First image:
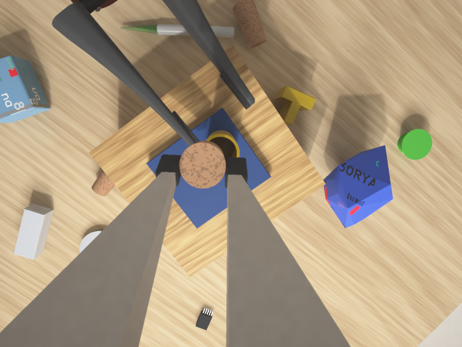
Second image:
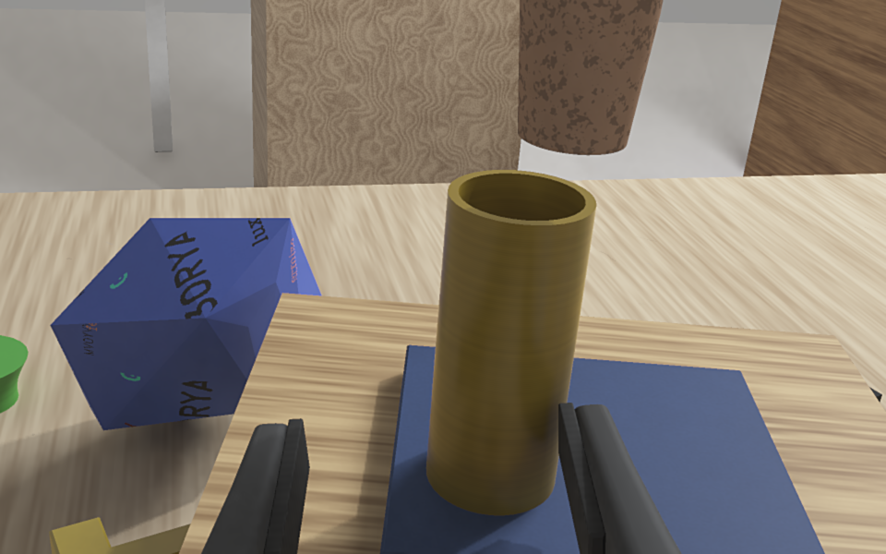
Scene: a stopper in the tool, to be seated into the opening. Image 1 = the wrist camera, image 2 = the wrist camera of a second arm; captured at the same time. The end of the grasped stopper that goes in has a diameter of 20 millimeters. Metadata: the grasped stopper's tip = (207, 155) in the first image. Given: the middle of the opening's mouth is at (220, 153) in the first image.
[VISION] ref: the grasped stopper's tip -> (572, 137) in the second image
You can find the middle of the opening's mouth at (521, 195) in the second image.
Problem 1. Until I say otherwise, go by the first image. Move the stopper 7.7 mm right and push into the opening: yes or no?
Yes. It's already straight, so go ahead.
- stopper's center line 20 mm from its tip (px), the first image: (205, 160)
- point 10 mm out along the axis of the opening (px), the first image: (220, 155)
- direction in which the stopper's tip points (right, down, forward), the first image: [-0.03, -0.18, 0.98]
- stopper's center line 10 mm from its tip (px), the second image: (580, 71)
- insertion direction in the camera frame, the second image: [-0.07, 0.90, 0.44]
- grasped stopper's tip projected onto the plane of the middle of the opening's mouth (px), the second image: (562, 209)
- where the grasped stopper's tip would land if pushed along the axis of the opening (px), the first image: (208, 153)
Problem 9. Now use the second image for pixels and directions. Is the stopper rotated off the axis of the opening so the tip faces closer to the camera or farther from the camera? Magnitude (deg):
0°
